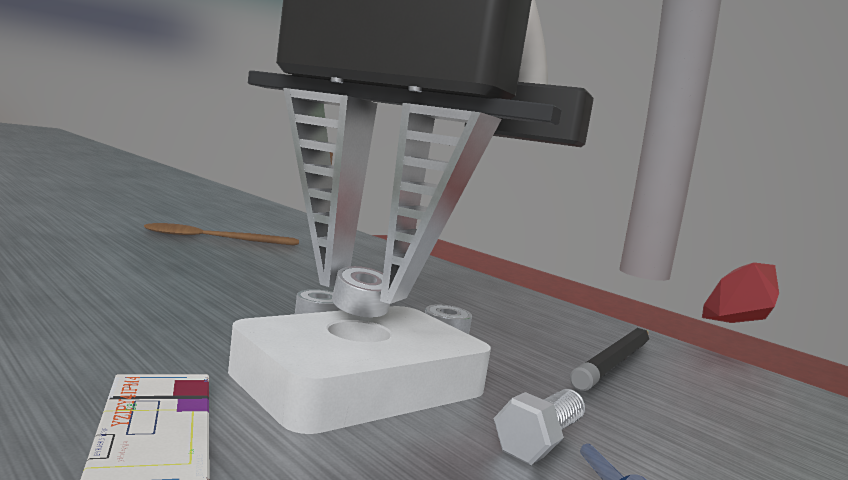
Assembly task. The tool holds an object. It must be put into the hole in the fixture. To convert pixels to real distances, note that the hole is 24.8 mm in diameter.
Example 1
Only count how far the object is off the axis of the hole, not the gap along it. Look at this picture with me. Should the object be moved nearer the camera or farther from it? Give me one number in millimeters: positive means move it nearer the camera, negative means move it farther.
+15.6 mm
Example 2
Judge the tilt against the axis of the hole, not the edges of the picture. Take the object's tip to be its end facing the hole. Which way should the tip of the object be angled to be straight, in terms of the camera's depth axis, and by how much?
Toward the camera, 9°
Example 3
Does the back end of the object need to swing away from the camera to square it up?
Yes
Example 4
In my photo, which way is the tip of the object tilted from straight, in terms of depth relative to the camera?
Away from the camera
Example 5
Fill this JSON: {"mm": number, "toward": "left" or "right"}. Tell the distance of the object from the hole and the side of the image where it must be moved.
{"mm": 1.1, "toward": "right"}
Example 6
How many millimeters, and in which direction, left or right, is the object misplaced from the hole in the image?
1.1 mm, left
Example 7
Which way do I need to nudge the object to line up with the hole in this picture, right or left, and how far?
Right, 1.1 mm
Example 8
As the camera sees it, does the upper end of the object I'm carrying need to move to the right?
No
